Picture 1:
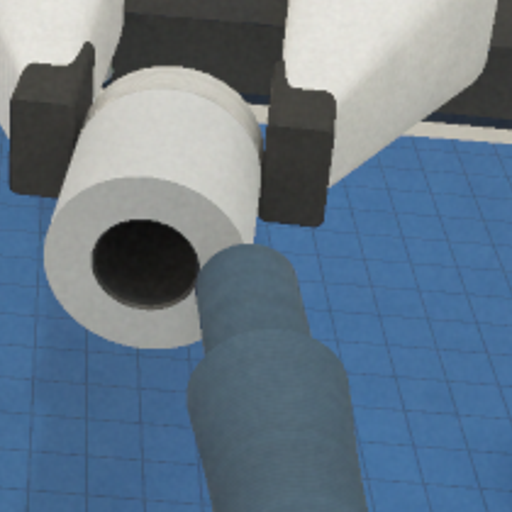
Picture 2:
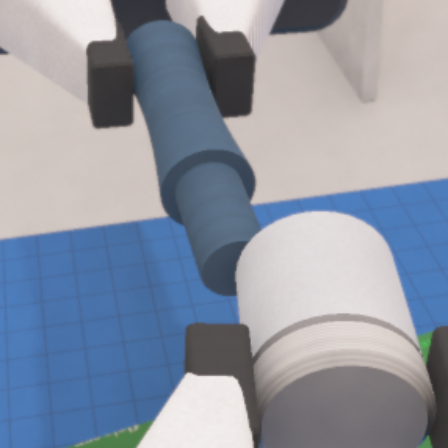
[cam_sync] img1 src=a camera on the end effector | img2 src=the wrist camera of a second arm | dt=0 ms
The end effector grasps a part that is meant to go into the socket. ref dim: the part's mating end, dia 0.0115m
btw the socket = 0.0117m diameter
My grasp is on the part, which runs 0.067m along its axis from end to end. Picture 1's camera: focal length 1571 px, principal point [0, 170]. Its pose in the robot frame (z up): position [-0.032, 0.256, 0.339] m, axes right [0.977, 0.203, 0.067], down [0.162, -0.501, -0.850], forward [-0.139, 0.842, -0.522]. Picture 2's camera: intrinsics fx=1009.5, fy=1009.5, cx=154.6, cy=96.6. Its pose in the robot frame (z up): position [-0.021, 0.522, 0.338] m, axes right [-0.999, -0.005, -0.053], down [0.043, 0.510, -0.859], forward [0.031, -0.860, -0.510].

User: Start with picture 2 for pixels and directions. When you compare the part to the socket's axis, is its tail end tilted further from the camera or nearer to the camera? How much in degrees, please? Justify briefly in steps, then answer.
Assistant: Tip at [237, 269]
50 mm back along its center line: [175, 98]
If it were straight, that would be at [220, 99]
The difference has a component of 10.5 px nearer to the camera
At about 4.43 px/mm, that's 10.5 / 4.43 = 2.4 mm
Its tail end leans asin(2.4 / 50) = 3° that way, so its tip points further from the camera
Answer: 3° nearer
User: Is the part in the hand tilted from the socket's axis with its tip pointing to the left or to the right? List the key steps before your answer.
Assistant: Tip at [237, 269]
50 mm back along its center line: [175, 98]
If it were straight, that would be at [220, 99]
The difference has a component of 44.1 px to the left
At about 5.16 px/mm, that's 44.1 / 5.16 = 8.5 mm
Its tail end leans asin(8.5 / 50) = 10° that way, so its tip points to the right
Answer: right
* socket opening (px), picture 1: [145, 265]
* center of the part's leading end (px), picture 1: [245, 284]
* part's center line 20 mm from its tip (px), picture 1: [267, 394]
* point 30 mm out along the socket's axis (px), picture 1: [107, 433]
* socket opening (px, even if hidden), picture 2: [314, 274]
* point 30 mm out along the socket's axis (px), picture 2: [292, 161]
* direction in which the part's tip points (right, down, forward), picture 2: [0.17, 0.52, -0.84]
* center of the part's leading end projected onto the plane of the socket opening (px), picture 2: [237, 274]
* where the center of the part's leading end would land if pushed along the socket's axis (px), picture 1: [246, 278]
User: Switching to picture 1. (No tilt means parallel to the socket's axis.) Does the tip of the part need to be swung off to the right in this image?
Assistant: Yes.
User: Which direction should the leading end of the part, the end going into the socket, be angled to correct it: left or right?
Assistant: right
